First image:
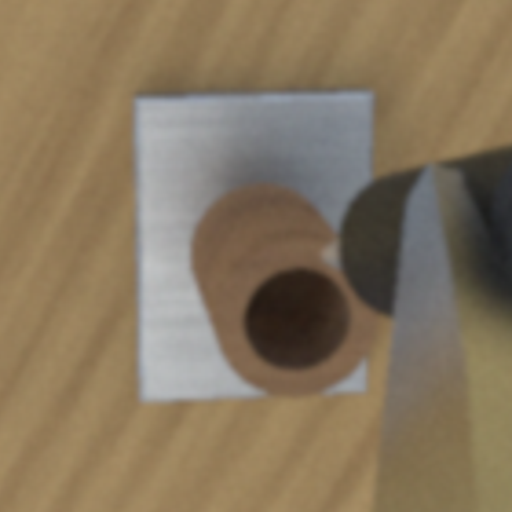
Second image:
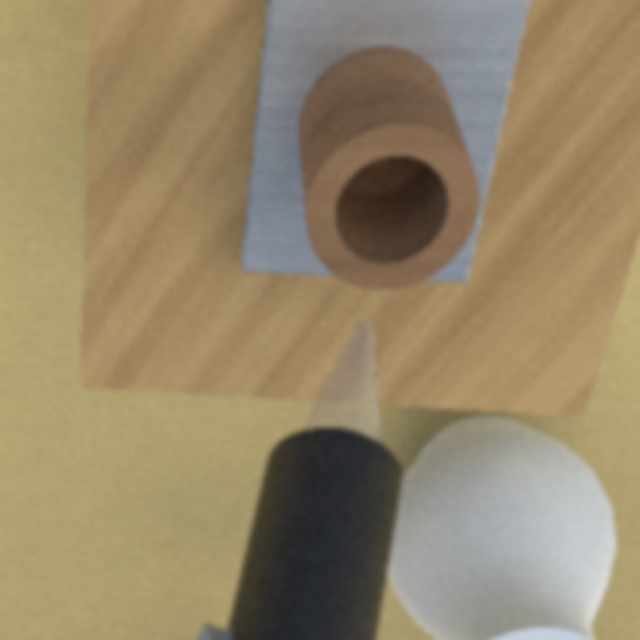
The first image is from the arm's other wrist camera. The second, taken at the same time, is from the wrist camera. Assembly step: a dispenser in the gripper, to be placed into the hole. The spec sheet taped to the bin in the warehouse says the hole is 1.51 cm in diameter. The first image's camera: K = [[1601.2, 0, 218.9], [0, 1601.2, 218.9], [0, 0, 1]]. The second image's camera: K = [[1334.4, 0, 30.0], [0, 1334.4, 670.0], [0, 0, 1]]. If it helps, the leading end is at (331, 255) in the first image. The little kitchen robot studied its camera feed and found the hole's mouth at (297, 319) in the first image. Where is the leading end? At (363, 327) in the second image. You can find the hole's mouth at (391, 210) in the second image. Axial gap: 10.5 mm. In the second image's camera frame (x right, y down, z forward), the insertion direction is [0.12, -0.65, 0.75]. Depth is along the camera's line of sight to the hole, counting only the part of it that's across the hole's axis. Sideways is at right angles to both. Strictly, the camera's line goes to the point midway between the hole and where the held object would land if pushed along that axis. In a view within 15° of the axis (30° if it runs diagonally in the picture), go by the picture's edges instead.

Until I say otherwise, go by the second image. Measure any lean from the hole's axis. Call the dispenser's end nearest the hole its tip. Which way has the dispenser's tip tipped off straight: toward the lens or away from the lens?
Toward the lens, by 14°.
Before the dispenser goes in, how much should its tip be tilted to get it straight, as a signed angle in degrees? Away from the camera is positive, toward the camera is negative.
+14°
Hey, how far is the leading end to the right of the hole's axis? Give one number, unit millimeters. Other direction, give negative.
-6
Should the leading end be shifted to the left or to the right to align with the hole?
Right
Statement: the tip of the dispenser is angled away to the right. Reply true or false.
true
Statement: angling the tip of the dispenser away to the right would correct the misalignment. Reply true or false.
false
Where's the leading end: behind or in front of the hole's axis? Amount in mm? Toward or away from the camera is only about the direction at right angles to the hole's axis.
11 mm behind
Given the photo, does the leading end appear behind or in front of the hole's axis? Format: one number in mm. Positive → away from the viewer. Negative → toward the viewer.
+11
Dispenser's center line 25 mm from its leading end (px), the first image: (402, 246)
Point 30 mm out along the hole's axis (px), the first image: (338, 396)
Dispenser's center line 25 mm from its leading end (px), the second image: (335, 464)
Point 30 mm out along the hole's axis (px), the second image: (412, 309)
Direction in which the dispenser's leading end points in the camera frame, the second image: [0.26, -0.83, 0.50]
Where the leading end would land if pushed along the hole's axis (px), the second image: (358, 293)
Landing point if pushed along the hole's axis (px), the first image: (316, 234)
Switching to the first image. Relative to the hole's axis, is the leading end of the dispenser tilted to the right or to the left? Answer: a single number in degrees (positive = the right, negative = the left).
-17
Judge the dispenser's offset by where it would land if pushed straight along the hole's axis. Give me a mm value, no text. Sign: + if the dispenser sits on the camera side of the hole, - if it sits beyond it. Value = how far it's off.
9
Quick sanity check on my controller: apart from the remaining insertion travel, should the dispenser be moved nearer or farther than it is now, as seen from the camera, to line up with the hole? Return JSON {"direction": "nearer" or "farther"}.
{"direction": "farther"}
